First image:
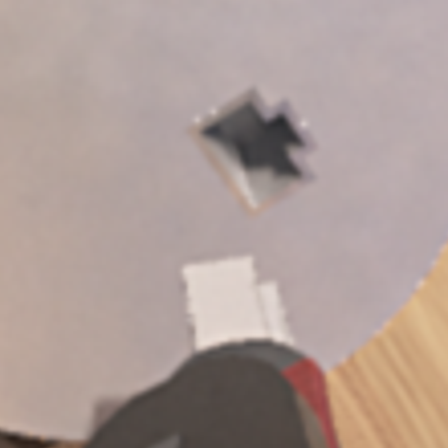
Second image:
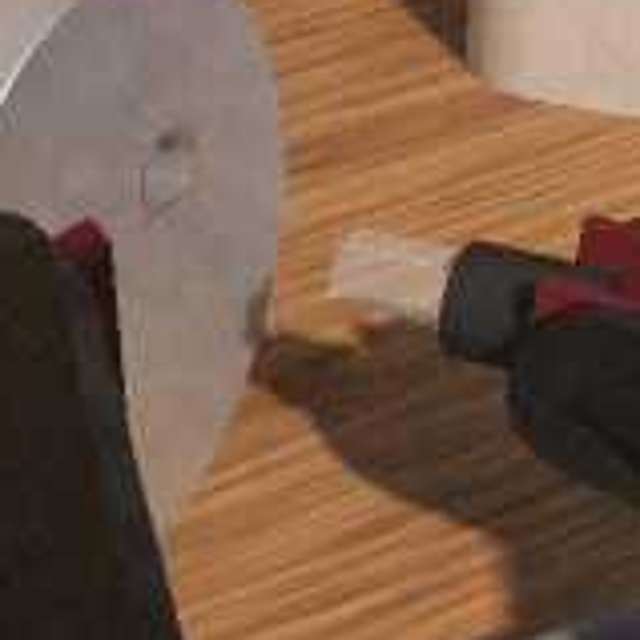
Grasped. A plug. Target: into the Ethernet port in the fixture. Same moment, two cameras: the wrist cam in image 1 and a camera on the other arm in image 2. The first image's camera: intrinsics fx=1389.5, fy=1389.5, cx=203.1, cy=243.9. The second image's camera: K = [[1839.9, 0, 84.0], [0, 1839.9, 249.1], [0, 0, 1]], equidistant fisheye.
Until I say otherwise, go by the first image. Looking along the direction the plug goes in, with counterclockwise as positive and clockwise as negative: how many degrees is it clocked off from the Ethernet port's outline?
-27°

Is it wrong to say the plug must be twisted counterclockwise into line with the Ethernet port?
No

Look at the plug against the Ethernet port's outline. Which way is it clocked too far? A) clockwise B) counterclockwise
A

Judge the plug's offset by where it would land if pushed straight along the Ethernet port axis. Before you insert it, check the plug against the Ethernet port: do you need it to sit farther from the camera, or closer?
Closer

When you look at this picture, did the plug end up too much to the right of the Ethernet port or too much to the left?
left
